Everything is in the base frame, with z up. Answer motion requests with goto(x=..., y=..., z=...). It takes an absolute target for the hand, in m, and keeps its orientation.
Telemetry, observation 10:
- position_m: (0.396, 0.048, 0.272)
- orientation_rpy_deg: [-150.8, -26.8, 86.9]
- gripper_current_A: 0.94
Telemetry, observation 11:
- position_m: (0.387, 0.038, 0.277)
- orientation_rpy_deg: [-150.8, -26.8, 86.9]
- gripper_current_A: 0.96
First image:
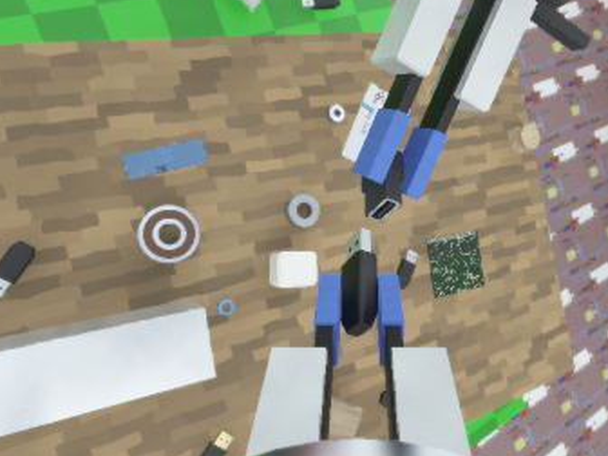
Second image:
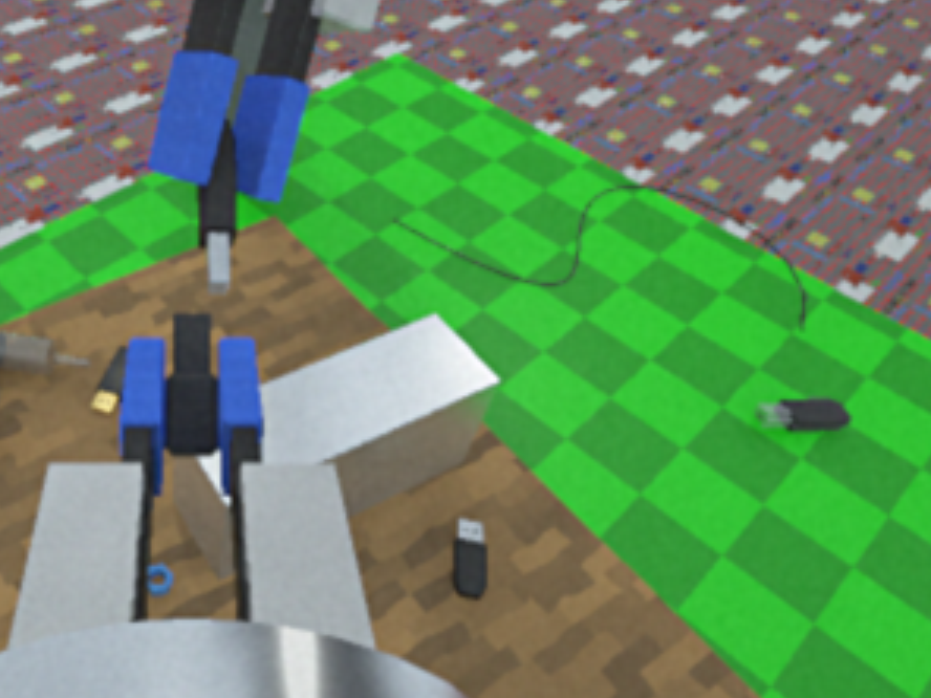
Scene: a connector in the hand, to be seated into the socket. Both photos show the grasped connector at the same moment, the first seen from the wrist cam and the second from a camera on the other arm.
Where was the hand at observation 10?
(0.396, 0.048, 0.272)
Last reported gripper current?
0.96 A
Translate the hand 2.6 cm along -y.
goto(x=0.387, y=0.012, z=0.277)
